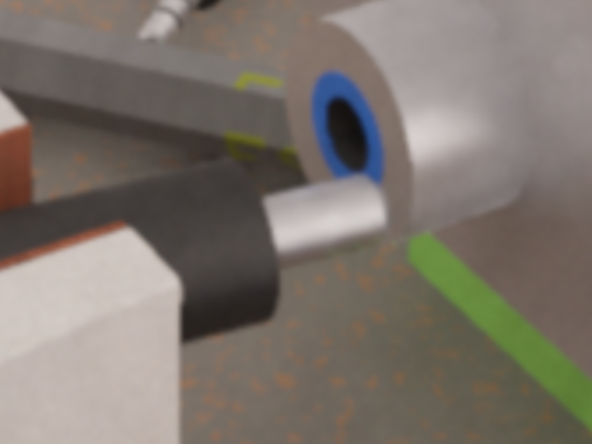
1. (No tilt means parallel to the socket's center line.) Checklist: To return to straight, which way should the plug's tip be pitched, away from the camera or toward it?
The tip should be pitched 5° away from the camera.
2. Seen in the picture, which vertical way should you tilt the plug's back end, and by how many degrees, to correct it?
Down, 5°
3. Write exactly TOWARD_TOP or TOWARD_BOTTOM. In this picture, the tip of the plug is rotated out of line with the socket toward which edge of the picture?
TOWARD_BOTTOM
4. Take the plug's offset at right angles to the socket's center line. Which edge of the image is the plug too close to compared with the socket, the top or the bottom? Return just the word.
bottom
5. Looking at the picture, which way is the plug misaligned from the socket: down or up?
Down
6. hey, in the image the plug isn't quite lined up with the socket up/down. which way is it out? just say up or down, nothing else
down
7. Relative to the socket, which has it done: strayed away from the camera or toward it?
toward
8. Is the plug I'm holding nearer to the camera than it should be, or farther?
It's nearer than it should be.
